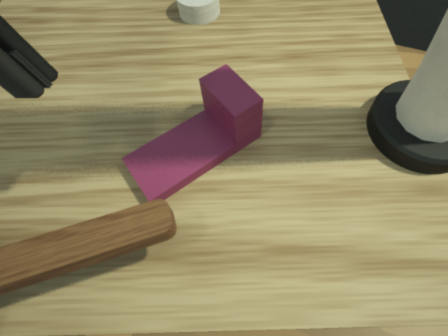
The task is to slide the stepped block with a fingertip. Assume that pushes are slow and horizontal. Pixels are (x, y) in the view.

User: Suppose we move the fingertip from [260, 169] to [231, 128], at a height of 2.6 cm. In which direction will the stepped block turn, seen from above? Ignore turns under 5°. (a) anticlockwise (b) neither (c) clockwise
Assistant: a
